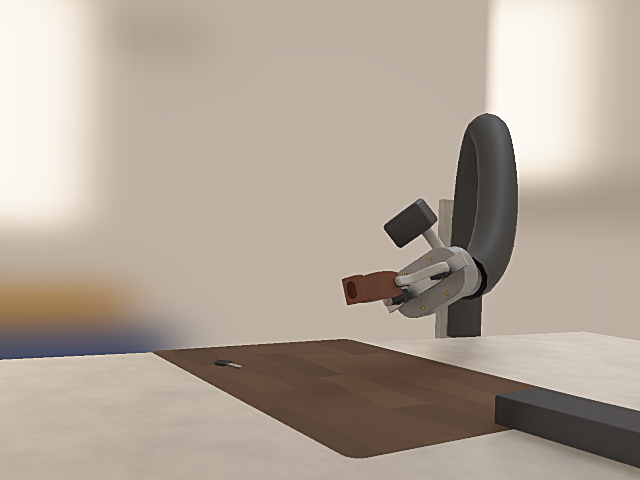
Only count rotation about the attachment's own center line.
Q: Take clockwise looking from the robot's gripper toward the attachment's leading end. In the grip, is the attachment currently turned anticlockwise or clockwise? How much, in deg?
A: anticlockwise, 17°
